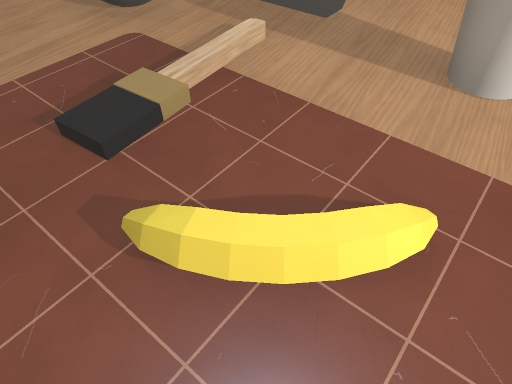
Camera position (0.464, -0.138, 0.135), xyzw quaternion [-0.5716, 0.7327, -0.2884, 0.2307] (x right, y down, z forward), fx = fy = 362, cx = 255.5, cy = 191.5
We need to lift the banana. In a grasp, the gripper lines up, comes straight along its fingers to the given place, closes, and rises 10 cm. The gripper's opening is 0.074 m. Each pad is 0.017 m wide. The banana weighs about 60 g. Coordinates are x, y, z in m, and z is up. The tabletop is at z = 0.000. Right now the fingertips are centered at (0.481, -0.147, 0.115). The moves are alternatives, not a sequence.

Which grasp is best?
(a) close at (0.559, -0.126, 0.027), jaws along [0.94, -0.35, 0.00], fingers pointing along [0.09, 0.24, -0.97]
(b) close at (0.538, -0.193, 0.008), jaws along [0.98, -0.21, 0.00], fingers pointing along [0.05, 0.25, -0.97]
(b)
